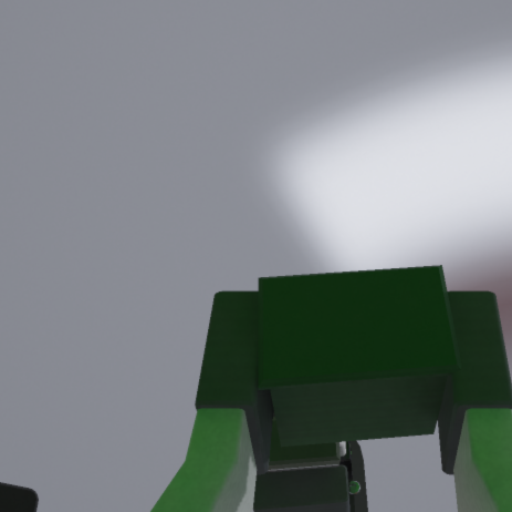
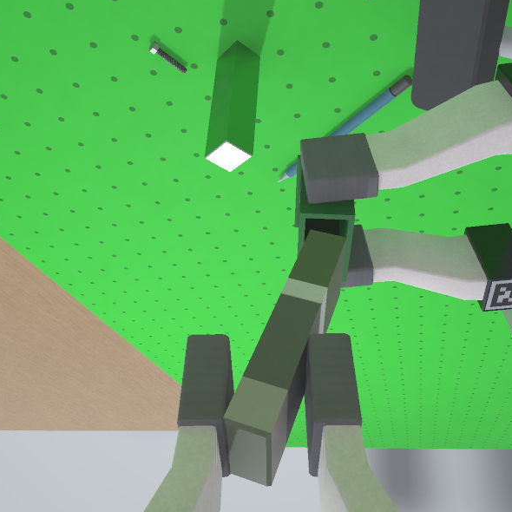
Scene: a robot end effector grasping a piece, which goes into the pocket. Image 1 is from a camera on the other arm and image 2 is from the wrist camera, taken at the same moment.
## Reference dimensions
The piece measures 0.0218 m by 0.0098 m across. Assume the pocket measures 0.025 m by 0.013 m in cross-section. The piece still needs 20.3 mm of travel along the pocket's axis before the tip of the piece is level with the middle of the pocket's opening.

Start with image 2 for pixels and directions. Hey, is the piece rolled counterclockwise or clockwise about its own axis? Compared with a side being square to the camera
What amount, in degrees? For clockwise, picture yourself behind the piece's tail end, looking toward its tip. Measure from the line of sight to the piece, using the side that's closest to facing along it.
12° counterclockwise
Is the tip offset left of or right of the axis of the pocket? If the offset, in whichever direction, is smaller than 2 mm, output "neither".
neither
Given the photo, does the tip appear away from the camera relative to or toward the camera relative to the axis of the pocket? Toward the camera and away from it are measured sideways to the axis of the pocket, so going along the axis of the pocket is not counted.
toward
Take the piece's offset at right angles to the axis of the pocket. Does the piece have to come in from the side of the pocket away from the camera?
No
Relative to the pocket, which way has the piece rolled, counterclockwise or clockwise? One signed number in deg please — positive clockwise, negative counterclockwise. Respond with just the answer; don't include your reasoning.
0
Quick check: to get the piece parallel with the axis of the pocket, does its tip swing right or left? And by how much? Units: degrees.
16° left
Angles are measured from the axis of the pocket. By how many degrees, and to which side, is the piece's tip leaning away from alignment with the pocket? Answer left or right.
16 degrees, right
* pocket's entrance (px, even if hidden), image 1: (354,397)
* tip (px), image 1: (288,439)
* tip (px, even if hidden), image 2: (326,261)
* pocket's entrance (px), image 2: (324,249)
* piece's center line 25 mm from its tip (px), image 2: (299,328)
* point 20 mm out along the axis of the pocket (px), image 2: (324,295)
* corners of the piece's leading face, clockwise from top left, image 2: (314,230), (344,237), (338,290), (310,283)
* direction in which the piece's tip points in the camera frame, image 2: [0.35, -0.64, 0.69]
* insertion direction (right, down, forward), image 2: [0.08, -0.68, 0.73]
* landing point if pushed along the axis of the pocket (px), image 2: (325,215)
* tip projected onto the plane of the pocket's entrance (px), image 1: (282,401)
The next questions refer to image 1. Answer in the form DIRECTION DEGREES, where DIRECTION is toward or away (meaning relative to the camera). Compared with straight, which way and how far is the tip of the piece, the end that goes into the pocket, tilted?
toward 16
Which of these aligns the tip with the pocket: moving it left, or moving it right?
right
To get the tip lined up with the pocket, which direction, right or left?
right
